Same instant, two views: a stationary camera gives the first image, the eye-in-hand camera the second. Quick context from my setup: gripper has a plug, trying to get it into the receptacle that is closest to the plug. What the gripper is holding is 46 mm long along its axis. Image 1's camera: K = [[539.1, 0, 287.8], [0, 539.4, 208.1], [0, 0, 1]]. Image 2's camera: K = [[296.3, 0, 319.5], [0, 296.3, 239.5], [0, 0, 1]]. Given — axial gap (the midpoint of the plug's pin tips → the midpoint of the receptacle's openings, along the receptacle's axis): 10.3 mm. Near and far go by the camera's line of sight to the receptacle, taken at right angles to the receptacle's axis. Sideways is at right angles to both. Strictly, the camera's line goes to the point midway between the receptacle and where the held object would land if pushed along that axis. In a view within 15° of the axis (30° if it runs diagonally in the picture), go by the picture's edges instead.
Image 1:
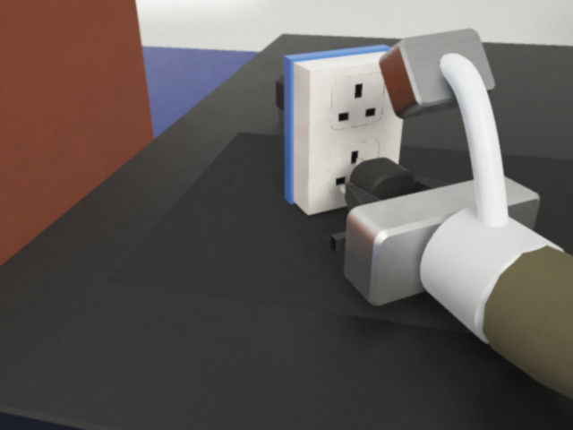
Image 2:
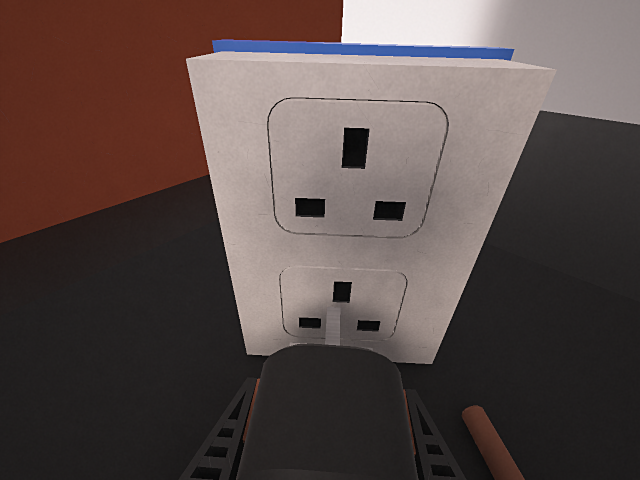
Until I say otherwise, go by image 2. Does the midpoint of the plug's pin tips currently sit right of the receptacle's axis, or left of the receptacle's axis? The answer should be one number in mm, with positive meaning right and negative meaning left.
-2.9
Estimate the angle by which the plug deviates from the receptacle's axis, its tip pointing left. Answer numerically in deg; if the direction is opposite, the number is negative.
-1
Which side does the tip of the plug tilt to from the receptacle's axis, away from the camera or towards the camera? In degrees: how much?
1° away
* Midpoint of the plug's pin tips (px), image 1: (357, 172)
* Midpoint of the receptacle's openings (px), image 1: (354, 166)
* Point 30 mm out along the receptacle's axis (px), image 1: (376, 182)
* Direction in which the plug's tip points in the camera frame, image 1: [-0.41, -0.43, 0.81]
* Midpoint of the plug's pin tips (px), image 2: (332, 330)
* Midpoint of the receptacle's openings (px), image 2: (340, 307)
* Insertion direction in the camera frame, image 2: [0.04, -0.58, 0.81]
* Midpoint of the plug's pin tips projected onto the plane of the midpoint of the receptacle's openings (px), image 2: (332, 306)
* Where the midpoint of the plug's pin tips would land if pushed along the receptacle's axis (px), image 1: (350, 166)
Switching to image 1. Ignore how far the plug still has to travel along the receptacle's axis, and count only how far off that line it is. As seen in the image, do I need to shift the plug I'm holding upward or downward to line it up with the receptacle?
upward
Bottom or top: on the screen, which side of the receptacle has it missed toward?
bottom
